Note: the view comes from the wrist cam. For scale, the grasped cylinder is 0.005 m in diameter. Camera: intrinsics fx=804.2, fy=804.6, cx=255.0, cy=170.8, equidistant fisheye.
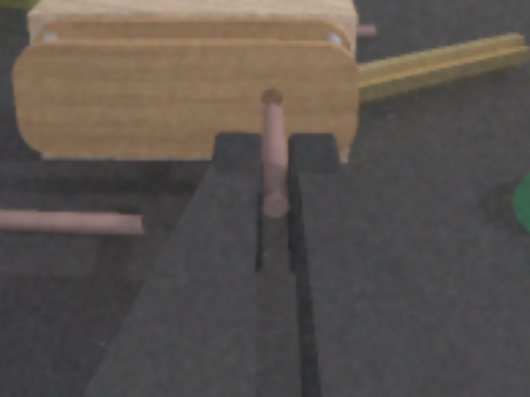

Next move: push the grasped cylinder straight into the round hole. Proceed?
Yes. It's lined up and straight, so guide it straight in.
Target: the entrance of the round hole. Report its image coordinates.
(272, 98)
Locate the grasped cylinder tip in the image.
(272, 113)
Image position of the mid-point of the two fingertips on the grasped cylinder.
(274, 172)
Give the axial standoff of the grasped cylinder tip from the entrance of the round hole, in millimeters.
9.1 mm
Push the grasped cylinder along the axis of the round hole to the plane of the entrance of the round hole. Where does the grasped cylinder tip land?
(271, 98)
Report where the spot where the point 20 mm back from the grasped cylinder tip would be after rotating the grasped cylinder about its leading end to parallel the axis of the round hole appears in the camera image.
(273, 150)
